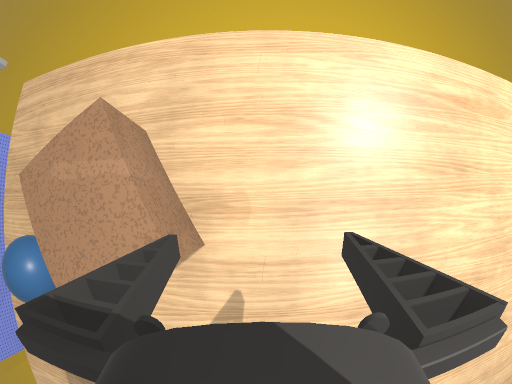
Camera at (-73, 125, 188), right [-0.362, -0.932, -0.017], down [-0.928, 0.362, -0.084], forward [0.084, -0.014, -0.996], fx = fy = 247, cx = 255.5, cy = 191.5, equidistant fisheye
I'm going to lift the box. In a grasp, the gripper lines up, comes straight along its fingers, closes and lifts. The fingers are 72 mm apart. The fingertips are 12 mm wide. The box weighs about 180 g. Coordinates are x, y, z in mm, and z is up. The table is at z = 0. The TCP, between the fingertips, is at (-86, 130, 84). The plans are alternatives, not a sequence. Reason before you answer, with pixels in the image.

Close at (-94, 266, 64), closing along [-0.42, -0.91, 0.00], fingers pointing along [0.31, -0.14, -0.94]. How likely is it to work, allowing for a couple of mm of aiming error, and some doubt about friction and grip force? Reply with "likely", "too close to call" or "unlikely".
Open fingertips: (42, 299) and (117, 327)
Their height above the table: 64 mm
Way in: clear.
The fingers overlap it by 7 mm from their tips.
They meet a corner or a slope.
That's too steep for friction to hold.
Answer: unlikely

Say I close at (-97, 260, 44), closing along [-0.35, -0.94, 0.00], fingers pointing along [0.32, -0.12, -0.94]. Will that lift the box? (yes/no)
Open fingertips: (63, 298) and (138, 315)
Their height above the table: 44 mm
Way in: clear.
The fingers overlap it by 14 mm from their tips.
They meet a corner or a slope.
That's too steep for friction to hold.
Answer: no
